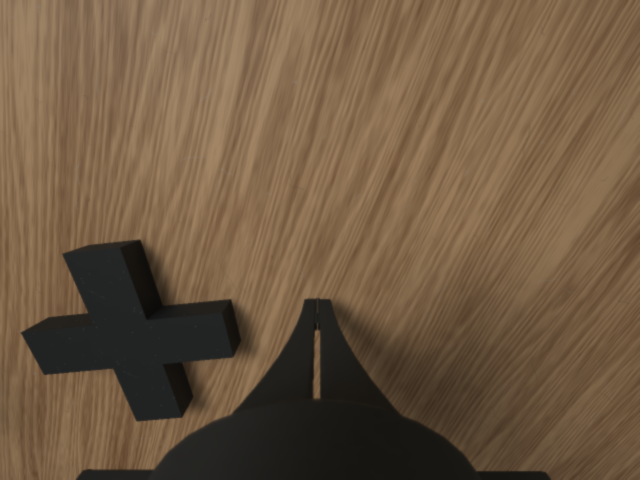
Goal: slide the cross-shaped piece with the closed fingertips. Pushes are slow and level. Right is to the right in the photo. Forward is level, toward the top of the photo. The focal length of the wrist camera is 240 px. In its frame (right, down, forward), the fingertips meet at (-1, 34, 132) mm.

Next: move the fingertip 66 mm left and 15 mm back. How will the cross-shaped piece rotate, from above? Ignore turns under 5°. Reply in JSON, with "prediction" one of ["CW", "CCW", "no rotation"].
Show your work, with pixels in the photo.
The push goes from (317, 301) to (201, 325).
In the photo, it goes mostly left.
The center of mass is at (138, 336). Projected to the push's height, it's at (134, 340).
The push's line passes through the center of mass.
Pushing left, through the center of mass, slides it with almost no turn.
Answer: {"prediction": "no rotation"}
